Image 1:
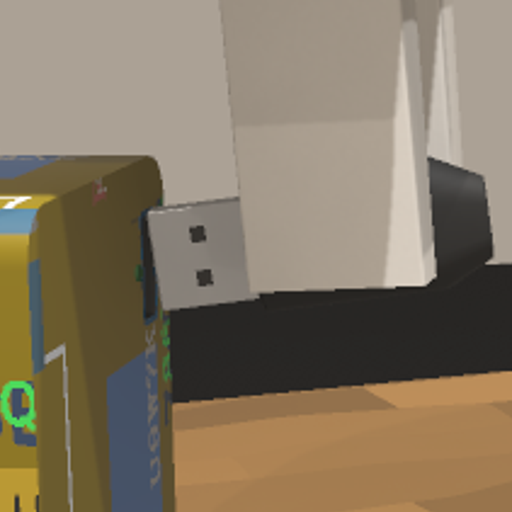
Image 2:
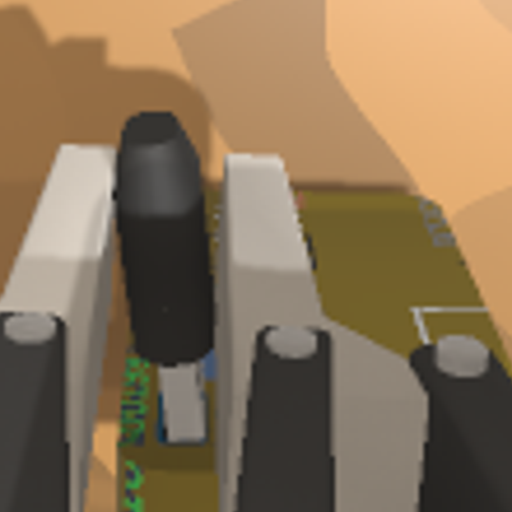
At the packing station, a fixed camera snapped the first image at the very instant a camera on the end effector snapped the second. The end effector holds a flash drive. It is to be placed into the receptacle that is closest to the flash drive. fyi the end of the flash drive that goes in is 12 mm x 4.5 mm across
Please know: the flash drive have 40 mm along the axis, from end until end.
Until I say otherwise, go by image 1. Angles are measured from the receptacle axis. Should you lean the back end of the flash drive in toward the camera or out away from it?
toward
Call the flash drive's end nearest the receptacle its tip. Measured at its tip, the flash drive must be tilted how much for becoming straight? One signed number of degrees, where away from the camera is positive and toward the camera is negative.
+6°
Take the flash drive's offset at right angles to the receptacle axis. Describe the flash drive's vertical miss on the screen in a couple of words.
Too far up
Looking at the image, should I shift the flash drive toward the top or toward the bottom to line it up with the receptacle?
Shift it toward the bottom of the image.
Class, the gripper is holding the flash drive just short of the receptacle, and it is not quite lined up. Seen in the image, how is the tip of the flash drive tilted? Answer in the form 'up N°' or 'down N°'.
down 8°
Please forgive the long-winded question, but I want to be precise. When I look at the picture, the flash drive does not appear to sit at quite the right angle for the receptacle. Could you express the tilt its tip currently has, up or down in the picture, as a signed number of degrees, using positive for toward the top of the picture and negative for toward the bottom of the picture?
-8°
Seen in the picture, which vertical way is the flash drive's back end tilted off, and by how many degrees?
Up, 8°
